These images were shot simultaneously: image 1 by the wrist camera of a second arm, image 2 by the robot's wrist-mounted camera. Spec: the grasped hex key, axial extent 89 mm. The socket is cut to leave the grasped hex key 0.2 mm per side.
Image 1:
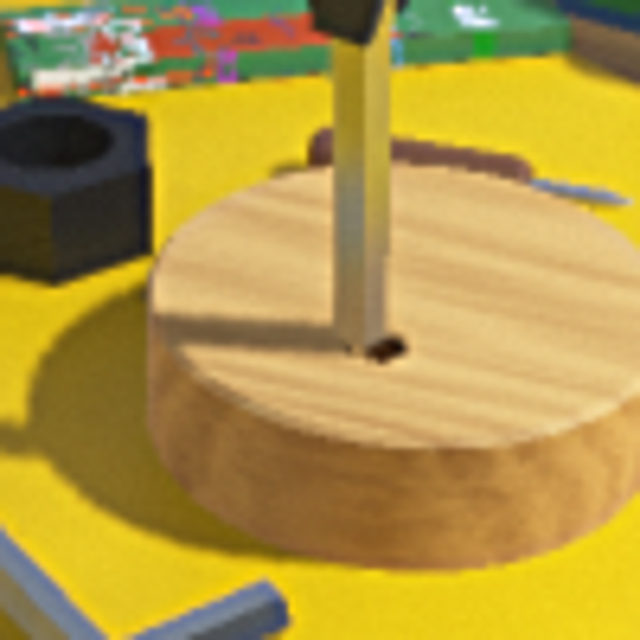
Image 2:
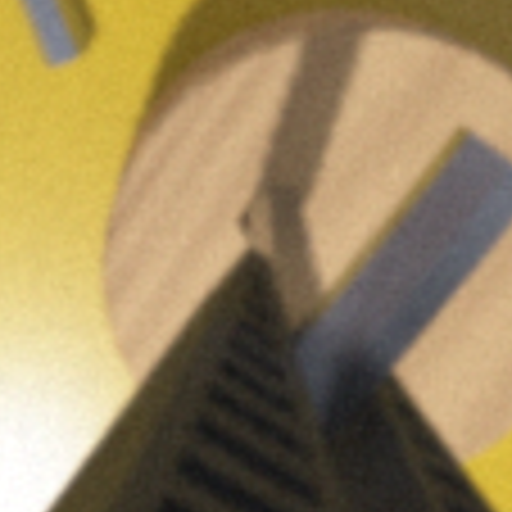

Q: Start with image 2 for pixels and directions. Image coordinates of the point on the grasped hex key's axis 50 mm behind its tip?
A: (288, 294)

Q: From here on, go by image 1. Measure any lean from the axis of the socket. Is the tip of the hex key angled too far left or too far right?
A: Too far right

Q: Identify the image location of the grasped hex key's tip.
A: (359, 333)

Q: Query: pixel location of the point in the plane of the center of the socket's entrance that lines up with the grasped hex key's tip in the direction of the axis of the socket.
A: (359, 340)

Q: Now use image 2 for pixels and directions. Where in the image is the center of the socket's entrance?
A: (268, 220)

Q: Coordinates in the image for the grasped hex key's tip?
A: (278, 209)

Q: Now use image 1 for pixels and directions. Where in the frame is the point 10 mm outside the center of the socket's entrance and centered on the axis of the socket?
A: (379, 291)

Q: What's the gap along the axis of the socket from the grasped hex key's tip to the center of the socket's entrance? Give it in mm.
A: 1.4 mm

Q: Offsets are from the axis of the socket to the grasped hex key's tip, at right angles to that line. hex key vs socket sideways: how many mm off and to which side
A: 2.8 mm, left

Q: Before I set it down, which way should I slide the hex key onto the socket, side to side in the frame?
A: Right

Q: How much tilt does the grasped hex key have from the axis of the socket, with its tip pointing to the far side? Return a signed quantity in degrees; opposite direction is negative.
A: 4

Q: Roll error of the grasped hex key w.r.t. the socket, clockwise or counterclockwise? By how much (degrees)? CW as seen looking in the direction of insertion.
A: clockwise, 4°

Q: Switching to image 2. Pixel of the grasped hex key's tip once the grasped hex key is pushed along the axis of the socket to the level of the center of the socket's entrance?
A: (277, 206)

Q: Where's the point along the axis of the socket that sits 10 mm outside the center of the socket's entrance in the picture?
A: (272, 237)

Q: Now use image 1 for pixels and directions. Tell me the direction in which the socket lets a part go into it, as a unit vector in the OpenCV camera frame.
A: [-0.02, 0.81, 0.59]

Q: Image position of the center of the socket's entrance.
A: (376, 344)

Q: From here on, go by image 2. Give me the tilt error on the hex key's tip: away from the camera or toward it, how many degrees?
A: Away from the camera, 4°
